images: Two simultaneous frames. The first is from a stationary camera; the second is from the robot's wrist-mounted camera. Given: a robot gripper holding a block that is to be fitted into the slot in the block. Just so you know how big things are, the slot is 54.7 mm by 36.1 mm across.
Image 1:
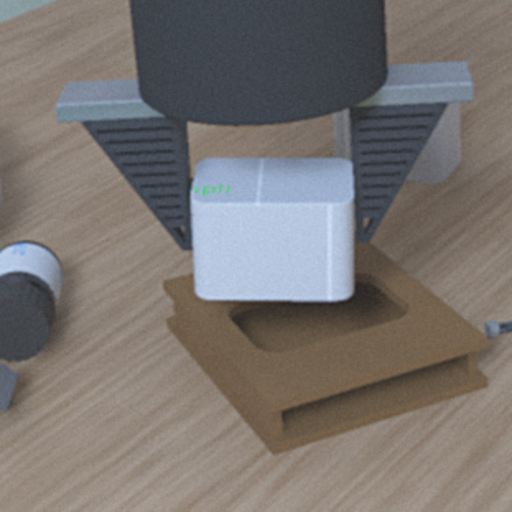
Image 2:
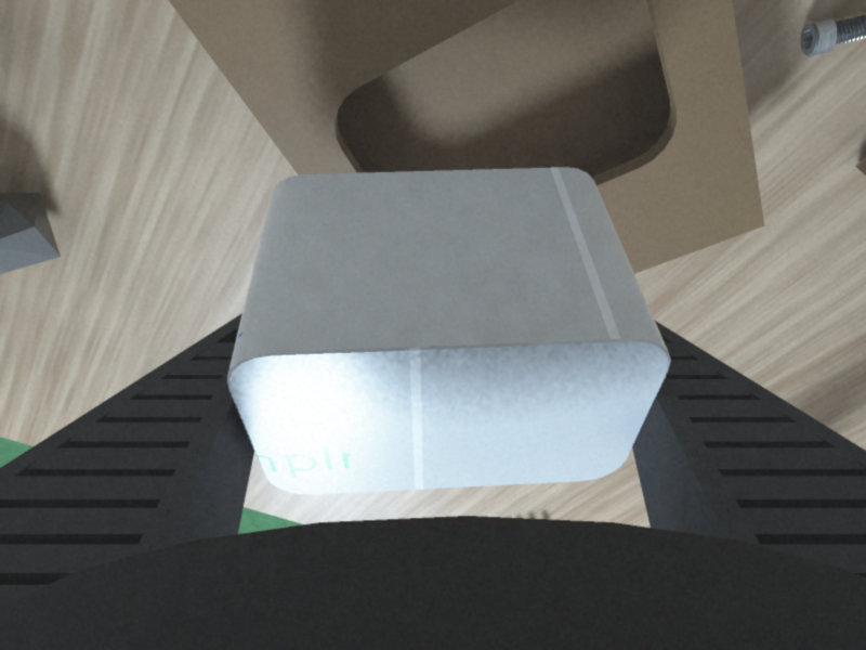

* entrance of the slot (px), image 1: (318, 310)
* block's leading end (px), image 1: (275, 274)
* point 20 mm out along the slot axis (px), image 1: (315, 256)
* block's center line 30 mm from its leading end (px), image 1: (273, 190)
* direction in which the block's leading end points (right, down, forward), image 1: [0.02, 0.90, 0.43]
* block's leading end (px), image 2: (434, 252)
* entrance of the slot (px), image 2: (505, 130)
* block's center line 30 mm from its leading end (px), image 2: (447, 403)
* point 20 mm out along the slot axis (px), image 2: (519, 189)
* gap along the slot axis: 20.0 mm
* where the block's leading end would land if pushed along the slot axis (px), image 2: (433, 189)
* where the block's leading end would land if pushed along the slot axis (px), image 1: (278, 329)
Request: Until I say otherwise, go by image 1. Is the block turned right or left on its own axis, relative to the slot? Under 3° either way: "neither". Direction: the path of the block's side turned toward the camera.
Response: left
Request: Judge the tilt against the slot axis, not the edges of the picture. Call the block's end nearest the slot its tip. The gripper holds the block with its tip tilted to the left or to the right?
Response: The tip is tilted to the left.
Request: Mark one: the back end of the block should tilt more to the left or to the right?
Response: left
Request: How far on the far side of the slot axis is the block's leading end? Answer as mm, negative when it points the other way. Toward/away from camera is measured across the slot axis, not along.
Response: -10.8
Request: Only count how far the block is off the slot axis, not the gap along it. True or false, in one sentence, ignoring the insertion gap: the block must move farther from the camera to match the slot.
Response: True, it must move farther from the camera.
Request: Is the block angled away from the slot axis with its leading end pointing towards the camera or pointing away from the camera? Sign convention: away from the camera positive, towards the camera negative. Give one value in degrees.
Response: 4
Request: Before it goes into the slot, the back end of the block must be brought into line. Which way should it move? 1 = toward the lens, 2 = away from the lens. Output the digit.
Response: 2
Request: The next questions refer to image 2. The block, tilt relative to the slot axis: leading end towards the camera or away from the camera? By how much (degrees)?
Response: towards, 4°
